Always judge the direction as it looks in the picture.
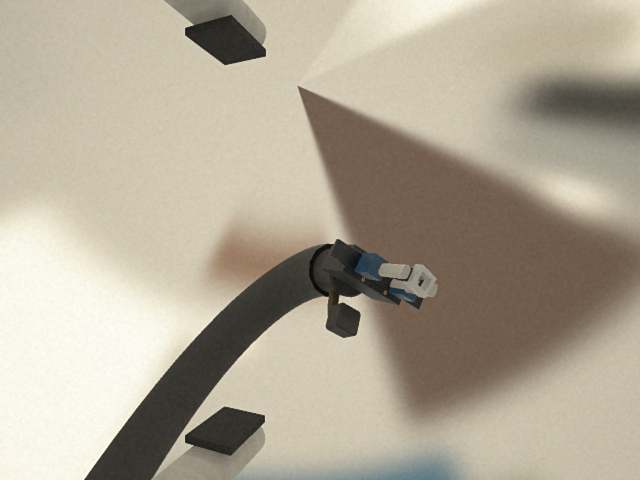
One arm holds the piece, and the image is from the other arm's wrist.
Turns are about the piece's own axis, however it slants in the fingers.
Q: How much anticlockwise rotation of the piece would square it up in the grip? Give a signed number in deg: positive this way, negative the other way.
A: 8
